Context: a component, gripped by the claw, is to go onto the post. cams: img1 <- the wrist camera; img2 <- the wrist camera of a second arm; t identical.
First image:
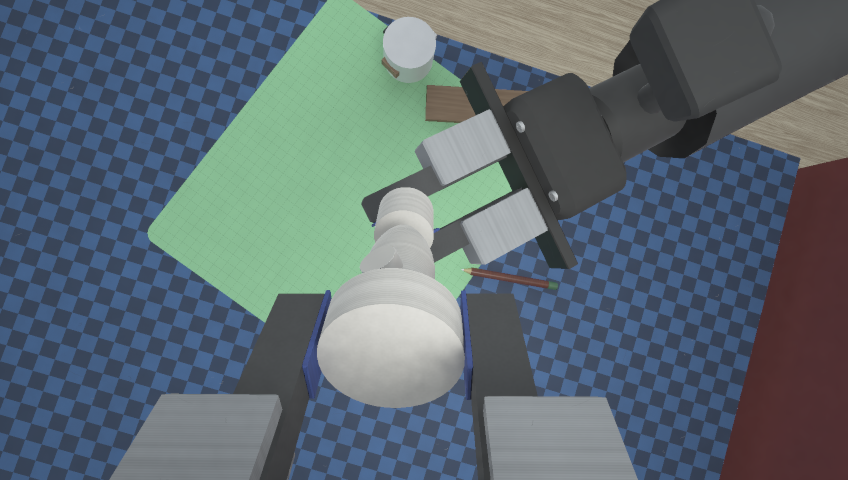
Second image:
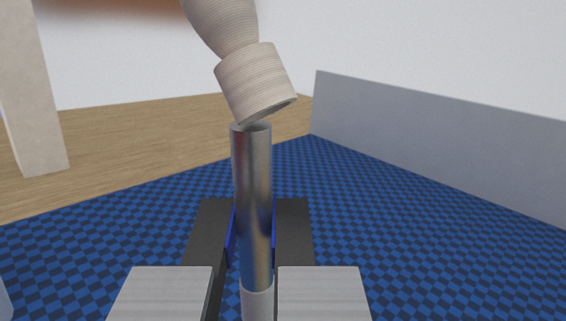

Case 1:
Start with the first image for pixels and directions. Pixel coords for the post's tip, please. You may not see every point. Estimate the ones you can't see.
[401, 232]
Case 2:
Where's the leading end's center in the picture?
[406, 211]
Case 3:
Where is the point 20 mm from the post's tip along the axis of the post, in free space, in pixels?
[405, 232]
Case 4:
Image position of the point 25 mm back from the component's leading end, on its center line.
[402, 250]
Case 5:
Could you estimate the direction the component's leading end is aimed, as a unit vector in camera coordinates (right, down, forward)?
[0.02, -0.53, 0.84]
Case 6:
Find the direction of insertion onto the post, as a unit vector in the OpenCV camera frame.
[-0.11, -0.01, 0.99]
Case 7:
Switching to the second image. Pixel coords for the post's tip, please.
[250, 124]
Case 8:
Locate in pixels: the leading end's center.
[268, 112]
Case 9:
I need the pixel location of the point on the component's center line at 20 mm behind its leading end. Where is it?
[239, 49]
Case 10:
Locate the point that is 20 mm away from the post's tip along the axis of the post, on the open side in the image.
[247, 58]
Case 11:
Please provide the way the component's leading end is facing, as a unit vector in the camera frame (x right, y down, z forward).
[0.42, 0.91, 0.05]
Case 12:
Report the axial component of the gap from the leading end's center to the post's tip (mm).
5
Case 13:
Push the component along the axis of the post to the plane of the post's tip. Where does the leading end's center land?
[268, 129]
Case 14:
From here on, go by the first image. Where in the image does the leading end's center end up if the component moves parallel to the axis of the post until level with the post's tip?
[405, 212]
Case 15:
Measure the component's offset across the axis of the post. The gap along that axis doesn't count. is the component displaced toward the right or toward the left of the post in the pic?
toward the right
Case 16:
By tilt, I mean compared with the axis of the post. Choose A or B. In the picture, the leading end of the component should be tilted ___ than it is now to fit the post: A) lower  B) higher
A
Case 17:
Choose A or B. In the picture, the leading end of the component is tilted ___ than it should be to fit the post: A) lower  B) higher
B
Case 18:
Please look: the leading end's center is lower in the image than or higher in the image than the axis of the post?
Higher
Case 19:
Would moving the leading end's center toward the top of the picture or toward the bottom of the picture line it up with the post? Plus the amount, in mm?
7 mm down
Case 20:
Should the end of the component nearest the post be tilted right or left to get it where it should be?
left
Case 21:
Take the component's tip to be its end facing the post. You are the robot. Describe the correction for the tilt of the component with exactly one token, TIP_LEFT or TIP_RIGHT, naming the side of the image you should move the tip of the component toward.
TIP_LEFT
